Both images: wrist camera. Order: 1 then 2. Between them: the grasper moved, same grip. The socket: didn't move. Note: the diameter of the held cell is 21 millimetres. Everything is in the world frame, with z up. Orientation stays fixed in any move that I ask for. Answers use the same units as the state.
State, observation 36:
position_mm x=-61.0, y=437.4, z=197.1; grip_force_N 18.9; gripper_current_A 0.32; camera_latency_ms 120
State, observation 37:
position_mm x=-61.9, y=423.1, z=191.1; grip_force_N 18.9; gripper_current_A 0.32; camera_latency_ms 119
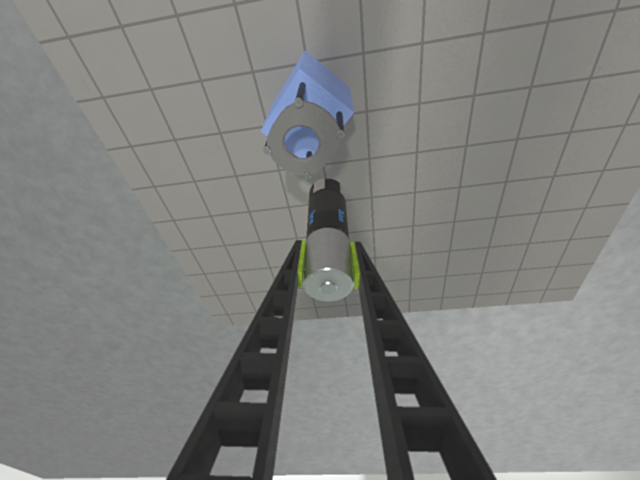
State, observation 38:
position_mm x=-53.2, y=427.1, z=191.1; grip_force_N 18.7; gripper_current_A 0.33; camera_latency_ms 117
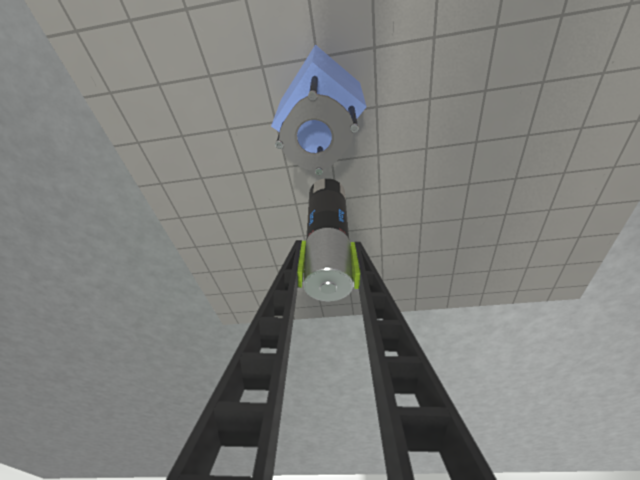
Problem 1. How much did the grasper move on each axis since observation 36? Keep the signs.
x=7.8, y=-10.3, z=-6.0
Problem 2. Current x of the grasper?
-53.2 mm
